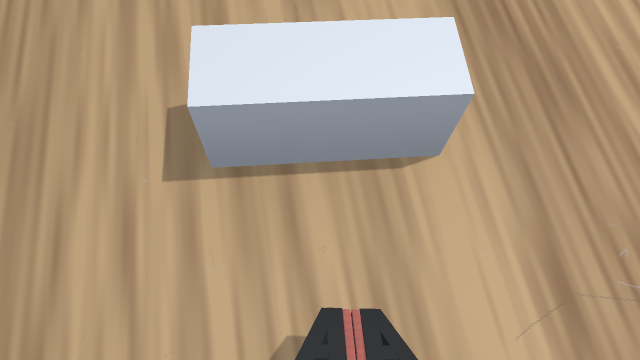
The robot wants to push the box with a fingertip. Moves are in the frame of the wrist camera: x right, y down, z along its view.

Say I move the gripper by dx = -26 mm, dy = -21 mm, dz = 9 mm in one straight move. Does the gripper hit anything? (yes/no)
no
